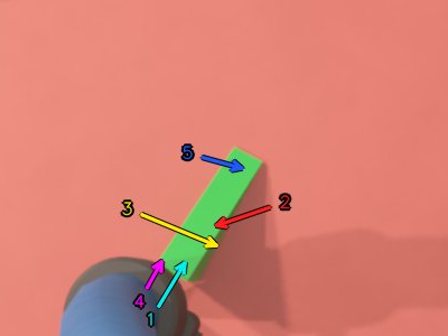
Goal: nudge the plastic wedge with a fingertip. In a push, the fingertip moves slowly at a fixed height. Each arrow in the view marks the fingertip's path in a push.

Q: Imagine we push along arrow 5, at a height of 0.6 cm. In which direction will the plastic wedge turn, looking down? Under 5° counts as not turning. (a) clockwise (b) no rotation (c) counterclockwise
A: a
